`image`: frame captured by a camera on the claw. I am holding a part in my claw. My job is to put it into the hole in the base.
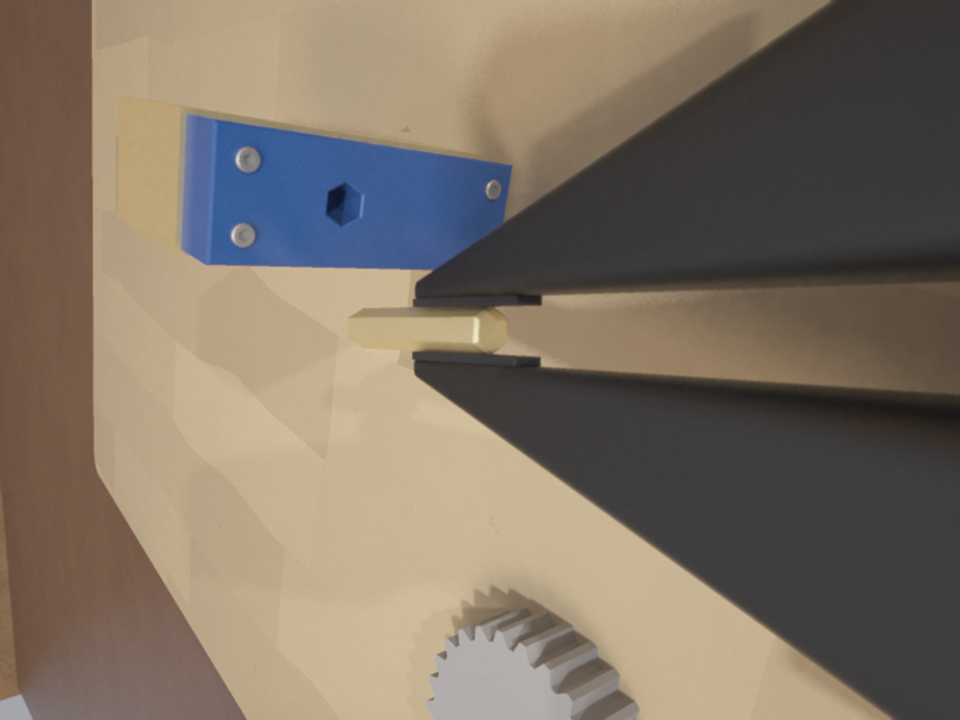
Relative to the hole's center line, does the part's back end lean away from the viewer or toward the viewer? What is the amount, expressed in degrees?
toward, 6°
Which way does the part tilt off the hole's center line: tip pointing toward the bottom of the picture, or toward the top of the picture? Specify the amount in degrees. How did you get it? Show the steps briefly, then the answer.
Tip at (361, 328)
30 mm back along its center line: (460, 329)
If it were straight, that would be at (457, 381)
The difference has a component of 48.9 px toward the top of the picture
At about 6.35 px/mm, that's 48.9 / 6.35 = 7.7 mm
Its back end leans asin(7.7 / 30) = 15° that way, so its tip points toward the bottom of the picture
=> down, 15°
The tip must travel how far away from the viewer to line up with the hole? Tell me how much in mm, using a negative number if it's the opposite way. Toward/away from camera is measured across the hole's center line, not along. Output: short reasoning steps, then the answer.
Tip at (361, 328), hole at (345, 204)
Gap along the axis ≈ 5.2 mm
Pushed straight in, it lands at (348, 320)
Its miss has a component of 48.7 px away from the viewer
Scale that way ≈ 4.64 px/mm
Offset = 48.7 / 4.64 = 10.5 mm
=> -10.5
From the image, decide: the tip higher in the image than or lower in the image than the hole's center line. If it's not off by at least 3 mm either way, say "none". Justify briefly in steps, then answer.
Tip at (361, 328), hole at (345, 204)
Gap along the axis ≈ 5.2 mm
Pushed straight in, it lands at (348, 320)
Its miss has a component of 104.4 px toward the bottom of the picture
Scale that way ≈ 5.32 px/mm
Offset = 104.4 / 5.32 = 19.6 mm
=> lower
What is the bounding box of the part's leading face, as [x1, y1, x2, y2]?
[348, 312, 374, 344]
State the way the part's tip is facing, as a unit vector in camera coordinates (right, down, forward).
[-0.64, -0.04, 0.77]
